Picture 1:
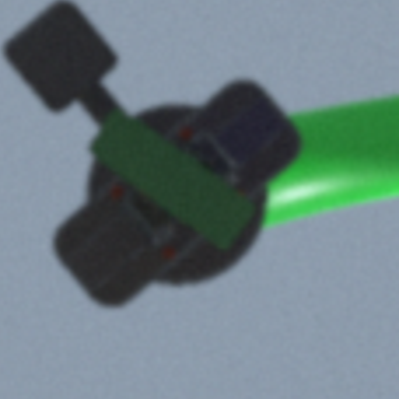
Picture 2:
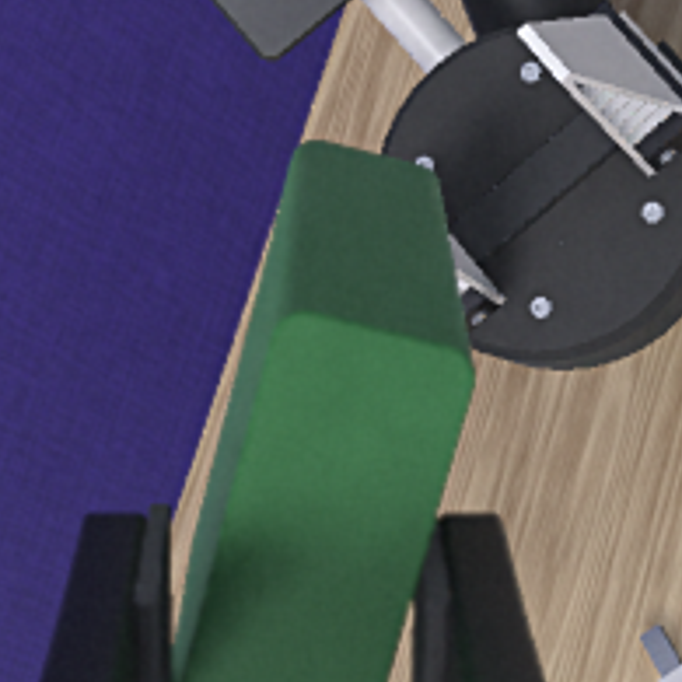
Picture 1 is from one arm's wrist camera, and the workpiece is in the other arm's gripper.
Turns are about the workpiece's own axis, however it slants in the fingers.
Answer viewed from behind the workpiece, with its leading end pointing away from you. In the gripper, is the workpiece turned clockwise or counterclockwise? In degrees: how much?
Clockwise, 14°
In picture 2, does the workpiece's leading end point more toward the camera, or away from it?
Away
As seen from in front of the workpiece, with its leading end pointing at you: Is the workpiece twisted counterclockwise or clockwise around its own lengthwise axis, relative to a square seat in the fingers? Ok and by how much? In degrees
Counterclockwise, 14°
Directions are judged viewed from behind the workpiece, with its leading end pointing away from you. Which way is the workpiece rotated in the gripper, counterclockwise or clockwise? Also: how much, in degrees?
Clockwise, 14°
